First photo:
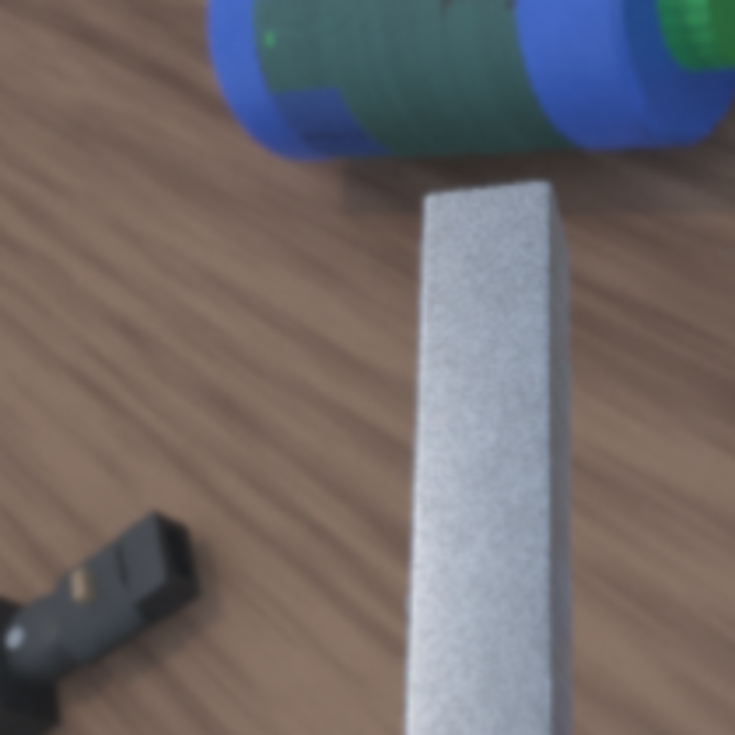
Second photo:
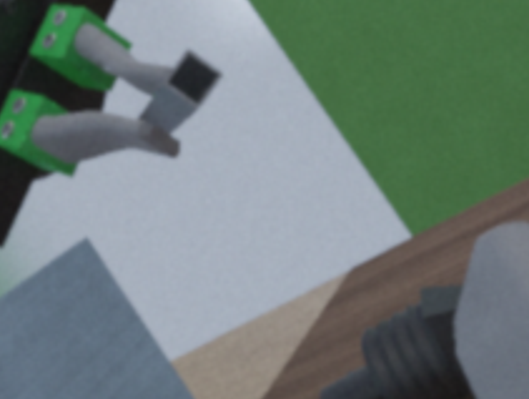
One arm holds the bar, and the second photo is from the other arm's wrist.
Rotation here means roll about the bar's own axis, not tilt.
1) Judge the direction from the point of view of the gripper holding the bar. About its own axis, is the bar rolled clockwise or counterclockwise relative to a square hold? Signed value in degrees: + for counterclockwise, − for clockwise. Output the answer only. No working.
12
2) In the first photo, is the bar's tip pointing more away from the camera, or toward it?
away
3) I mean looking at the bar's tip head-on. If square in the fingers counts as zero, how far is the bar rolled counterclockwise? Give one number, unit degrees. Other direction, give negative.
-12
